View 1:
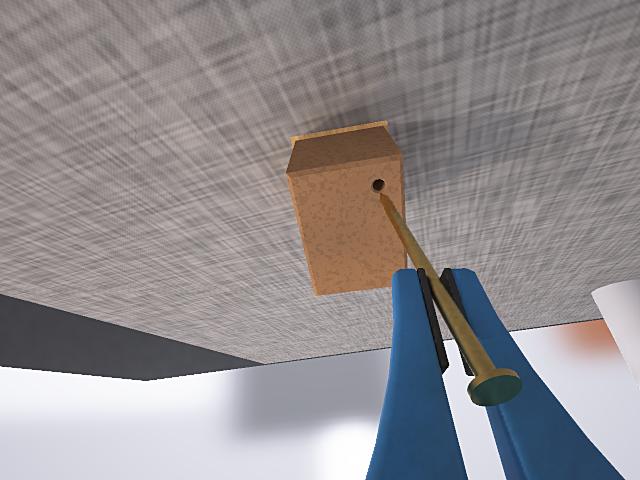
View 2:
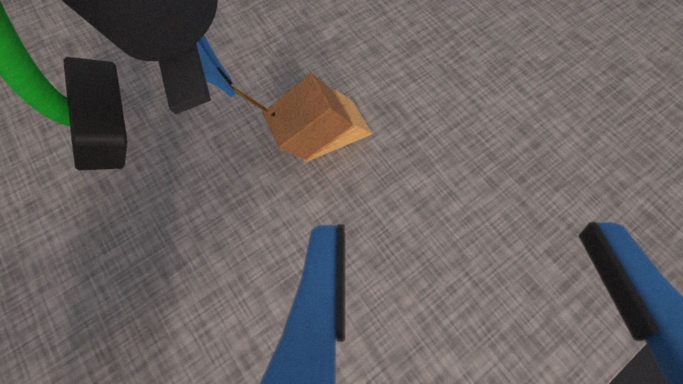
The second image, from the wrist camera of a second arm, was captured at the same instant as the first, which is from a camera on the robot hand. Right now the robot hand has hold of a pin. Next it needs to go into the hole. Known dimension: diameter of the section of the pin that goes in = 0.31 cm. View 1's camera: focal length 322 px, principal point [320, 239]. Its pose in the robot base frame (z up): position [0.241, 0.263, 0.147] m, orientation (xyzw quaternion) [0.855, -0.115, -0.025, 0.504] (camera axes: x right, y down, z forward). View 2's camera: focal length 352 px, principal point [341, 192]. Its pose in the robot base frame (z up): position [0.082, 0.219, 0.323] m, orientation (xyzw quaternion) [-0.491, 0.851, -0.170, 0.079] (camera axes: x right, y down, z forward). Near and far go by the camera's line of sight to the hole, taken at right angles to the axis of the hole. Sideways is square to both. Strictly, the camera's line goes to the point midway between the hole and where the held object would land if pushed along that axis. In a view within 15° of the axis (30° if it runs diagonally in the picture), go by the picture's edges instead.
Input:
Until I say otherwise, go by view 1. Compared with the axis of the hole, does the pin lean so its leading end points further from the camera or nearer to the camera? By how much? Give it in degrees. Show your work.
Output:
Leading end at [381, 193]
50 mm back along its center line: [449, 310]
If it were straight, that would be at [424, 309]
The difference has a component of 8.5 px further from the camera
At about 4.17 px/mm, that's 8.5 / 4.17 = 2.0 mm
Its tail end leans asin(2.0 / 50) = 2° that way, so its leading end points nearer to the camera
=> Nearer, 2 degrees
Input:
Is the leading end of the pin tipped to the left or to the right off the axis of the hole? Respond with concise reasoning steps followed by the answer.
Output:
Leading end at [381, 193]
50 mm back along its center line: [449, 310]
If it were straight, that would be at [424, 309]
The difference has a component of 23.1 px to the right
At about 6.0 px/mm, that's 23.1 / 6.0 = 3.8 mm
Its tail end leans asin(3.8 / 50) = 4° that way, so its leading end points to the left
=> Left
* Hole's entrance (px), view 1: [379, 185]
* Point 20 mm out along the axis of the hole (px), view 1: [389, 213]
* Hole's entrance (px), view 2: [272, 113]
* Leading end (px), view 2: [267, 111]
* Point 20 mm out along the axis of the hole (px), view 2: [257, 105]
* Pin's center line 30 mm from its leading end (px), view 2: [241, 94]
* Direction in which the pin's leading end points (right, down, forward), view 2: [0.43, 0.20, 0.88]
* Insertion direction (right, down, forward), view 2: [0.41, 0.12, 0.90]
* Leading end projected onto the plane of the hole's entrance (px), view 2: [272, 114]
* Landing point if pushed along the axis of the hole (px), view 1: [378, 185]
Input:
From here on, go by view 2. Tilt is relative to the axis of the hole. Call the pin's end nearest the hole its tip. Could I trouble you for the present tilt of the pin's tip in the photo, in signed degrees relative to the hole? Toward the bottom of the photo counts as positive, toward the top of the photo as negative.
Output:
+3°
